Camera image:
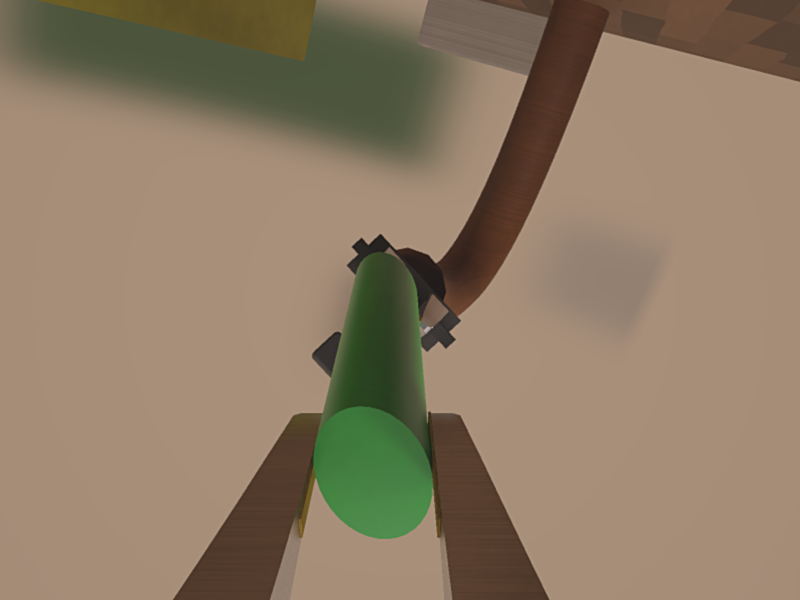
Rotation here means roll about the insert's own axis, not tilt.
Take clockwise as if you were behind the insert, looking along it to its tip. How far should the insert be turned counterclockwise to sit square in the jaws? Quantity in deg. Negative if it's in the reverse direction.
-17

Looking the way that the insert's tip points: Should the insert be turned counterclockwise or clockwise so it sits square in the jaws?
Clockwise
